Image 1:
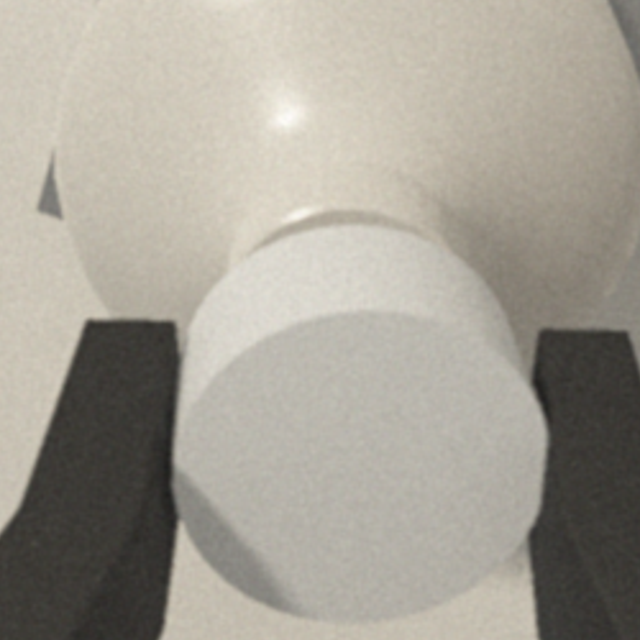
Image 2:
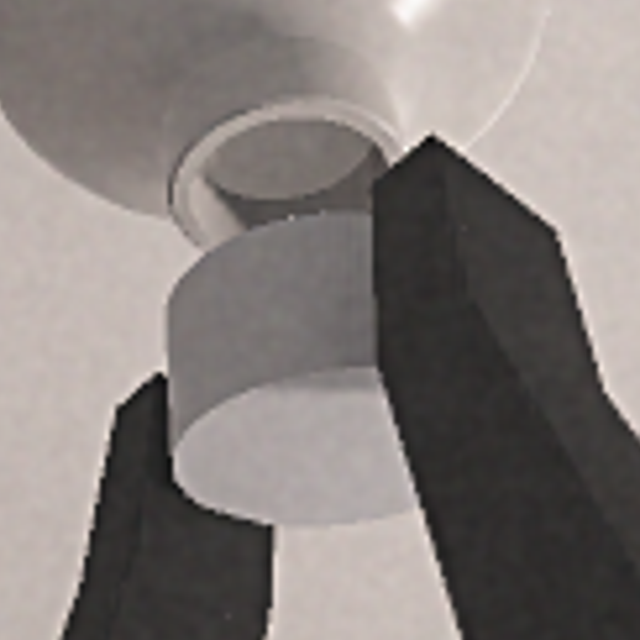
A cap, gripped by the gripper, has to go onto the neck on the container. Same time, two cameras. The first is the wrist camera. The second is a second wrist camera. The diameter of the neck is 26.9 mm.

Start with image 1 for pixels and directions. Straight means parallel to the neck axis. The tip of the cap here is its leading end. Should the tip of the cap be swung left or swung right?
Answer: It should be swung right.

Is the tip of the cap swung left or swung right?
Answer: It's swung left.

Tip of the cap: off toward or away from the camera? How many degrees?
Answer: Away, 3°

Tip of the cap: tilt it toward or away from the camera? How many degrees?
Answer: Toward, 3°

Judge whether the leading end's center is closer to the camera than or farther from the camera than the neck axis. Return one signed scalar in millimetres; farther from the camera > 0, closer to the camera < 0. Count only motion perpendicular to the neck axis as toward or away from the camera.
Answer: -2.3

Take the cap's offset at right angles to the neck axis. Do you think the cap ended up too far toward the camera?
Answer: Yes
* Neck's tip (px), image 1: (348, 320)
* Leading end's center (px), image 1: (348, 380)
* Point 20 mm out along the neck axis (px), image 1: (344, 427)
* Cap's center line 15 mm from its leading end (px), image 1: (361, 466)
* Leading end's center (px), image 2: (324, 309)
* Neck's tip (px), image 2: (291, 192)
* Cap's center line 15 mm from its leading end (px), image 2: (340, 438)
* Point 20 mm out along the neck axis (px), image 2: (313, 335)
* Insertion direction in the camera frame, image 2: [-0.13, -0.81, 0.58]
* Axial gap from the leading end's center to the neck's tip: 15.4 mm
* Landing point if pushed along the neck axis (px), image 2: (306, 202)
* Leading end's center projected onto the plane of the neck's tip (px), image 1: (350, 301)

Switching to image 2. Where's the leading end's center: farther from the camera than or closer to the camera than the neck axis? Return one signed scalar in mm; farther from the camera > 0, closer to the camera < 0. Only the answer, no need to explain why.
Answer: 1.9
